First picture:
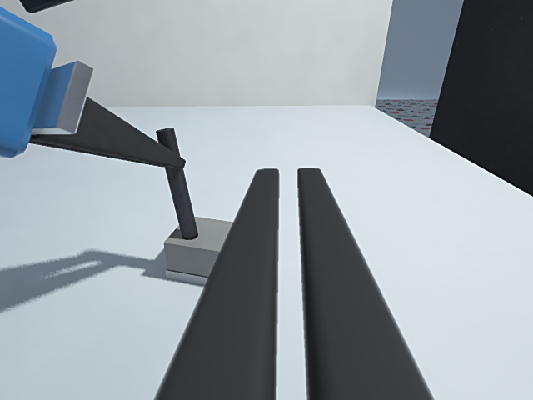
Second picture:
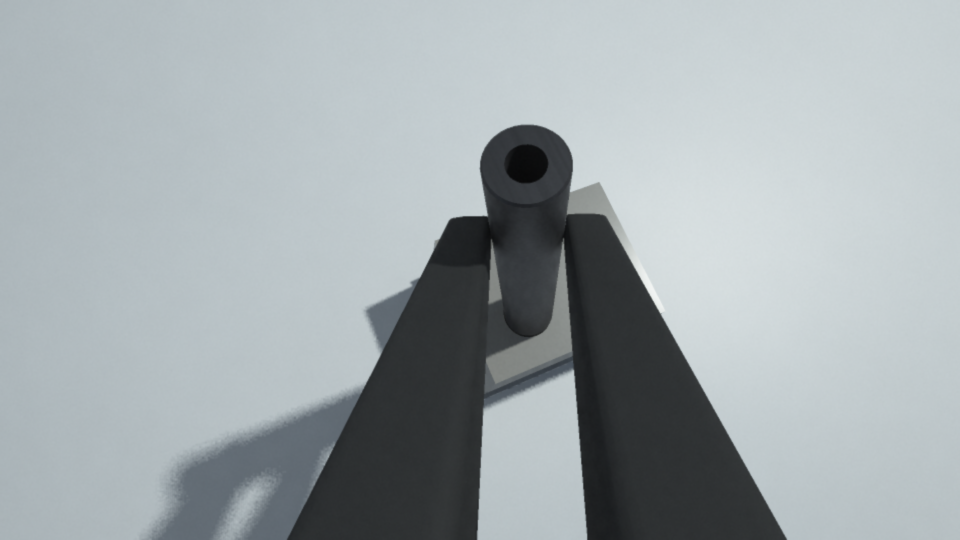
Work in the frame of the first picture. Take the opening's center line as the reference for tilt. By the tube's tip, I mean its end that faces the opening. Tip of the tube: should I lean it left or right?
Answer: Left.
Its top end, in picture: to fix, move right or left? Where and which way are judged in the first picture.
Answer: right
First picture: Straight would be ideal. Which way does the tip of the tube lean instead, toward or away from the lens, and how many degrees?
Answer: Toward the lens, 9°
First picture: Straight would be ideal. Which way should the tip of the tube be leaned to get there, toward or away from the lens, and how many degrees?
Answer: Away from the lens, 9°
